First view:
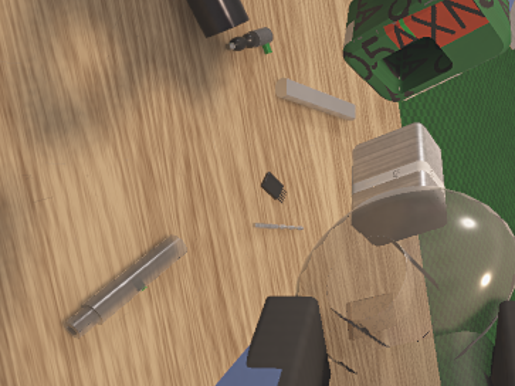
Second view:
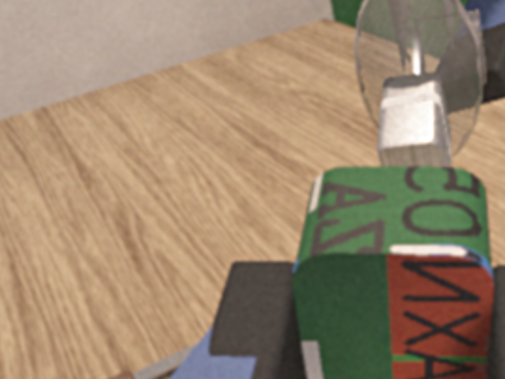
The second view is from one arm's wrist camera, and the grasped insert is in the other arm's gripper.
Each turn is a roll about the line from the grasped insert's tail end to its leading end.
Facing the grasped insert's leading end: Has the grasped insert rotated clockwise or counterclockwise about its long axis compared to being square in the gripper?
clockwise
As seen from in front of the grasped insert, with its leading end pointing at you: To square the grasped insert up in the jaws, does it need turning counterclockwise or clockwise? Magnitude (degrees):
counterclockwise, 24°
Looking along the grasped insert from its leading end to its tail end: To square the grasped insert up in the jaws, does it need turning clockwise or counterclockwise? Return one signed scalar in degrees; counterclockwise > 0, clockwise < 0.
+24
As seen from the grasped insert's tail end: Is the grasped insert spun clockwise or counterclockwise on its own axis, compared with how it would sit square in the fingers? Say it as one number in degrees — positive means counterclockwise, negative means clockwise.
+24
